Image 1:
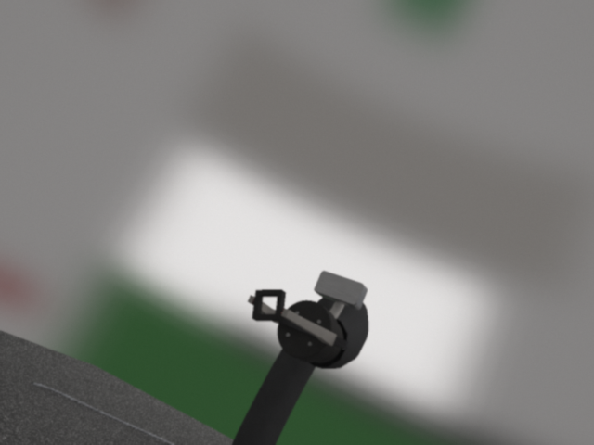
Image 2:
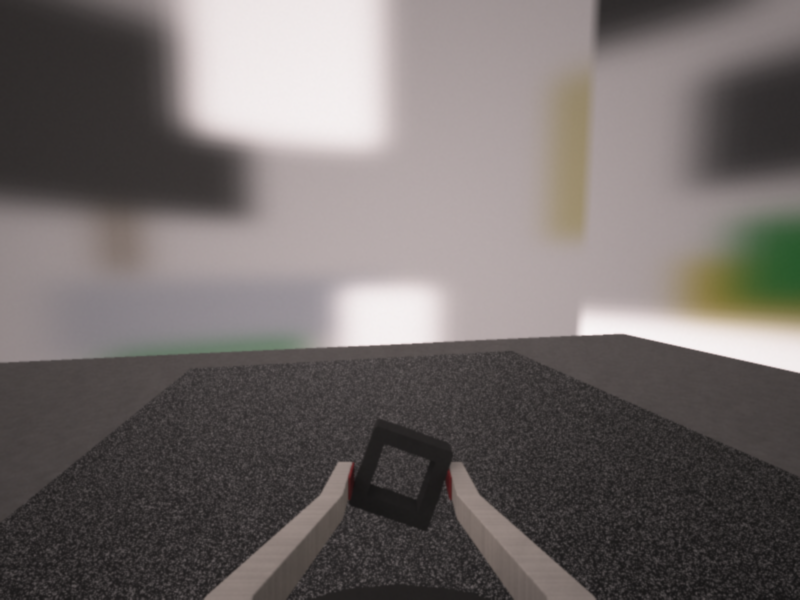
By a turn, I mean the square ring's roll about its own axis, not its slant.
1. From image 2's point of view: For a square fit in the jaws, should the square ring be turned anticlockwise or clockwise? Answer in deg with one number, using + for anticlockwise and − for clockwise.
19

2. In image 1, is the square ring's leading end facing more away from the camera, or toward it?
Toward
